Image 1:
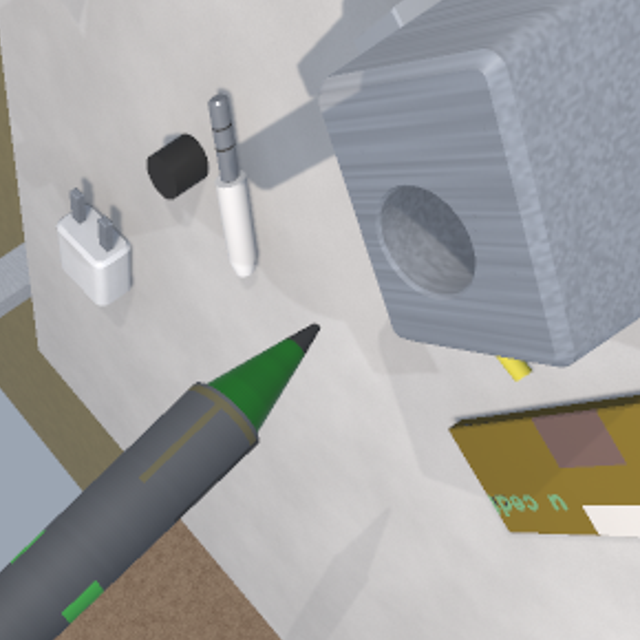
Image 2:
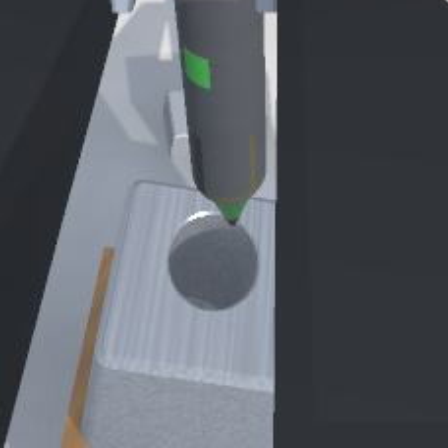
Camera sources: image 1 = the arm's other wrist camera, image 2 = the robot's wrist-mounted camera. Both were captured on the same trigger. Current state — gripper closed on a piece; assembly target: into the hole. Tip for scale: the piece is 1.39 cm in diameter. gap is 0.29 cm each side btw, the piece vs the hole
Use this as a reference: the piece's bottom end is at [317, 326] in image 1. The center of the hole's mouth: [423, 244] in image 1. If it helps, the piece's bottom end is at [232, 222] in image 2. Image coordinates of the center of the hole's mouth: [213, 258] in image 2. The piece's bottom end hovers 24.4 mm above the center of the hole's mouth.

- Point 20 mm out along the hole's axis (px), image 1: [322, 311]
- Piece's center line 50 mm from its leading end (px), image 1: [88, 546]
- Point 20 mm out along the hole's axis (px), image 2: [227, 210]
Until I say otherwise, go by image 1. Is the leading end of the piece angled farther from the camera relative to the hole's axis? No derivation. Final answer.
No
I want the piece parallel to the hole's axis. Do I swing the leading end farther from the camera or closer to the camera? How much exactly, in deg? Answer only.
Farther, 4 degrees
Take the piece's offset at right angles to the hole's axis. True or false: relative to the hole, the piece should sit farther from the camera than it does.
True
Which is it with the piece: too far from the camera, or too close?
Too close to the camera, 4.5 mm.
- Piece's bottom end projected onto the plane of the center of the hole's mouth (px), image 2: [214, 281]
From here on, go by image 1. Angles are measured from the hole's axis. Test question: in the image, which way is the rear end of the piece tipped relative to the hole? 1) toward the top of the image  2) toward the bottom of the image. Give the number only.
2
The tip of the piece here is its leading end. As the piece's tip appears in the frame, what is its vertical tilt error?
Tip tilted up
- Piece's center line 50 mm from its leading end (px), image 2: [223, 65]
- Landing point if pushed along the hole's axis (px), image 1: [443, 240]
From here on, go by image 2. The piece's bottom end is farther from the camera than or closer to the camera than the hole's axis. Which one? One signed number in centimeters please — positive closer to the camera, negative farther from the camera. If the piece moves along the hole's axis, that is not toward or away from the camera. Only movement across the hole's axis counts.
0.44
